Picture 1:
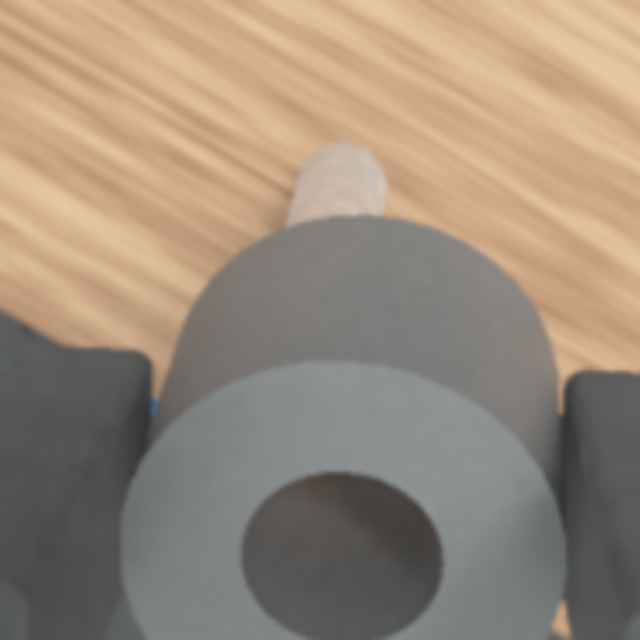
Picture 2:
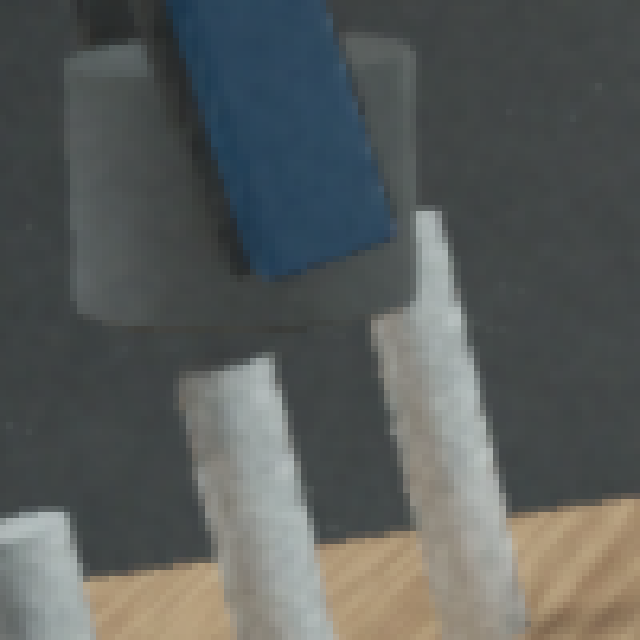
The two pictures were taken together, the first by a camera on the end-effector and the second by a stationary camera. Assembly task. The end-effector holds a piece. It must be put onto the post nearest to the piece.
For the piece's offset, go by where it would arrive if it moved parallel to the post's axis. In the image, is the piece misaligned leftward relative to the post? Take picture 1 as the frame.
No
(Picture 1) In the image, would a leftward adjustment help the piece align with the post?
Yes
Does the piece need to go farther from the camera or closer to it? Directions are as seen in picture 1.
Closer to the camera, by 3.2 mm.
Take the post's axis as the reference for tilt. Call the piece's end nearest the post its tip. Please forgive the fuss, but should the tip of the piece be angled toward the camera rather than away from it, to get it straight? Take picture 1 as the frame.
No
